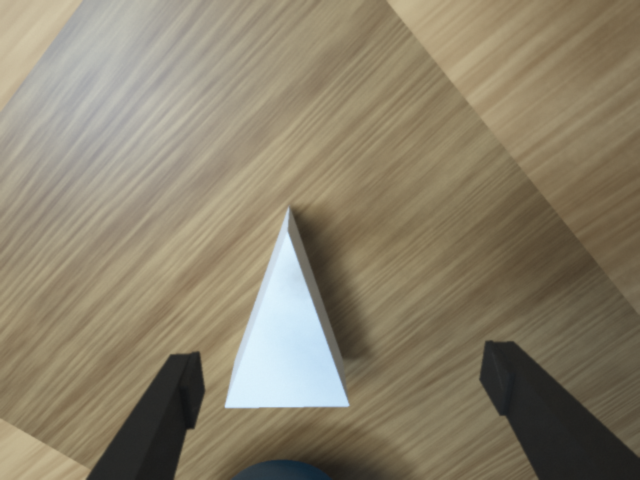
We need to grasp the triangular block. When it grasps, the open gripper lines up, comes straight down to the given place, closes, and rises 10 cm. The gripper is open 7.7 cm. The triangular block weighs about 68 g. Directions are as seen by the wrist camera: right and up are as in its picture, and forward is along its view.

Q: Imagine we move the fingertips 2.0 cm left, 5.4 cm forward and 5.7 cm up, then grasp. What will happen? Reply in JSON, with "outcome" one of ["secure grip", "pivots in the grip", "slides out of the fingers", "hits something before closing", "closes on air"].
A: {"outcome": "closes on air"}
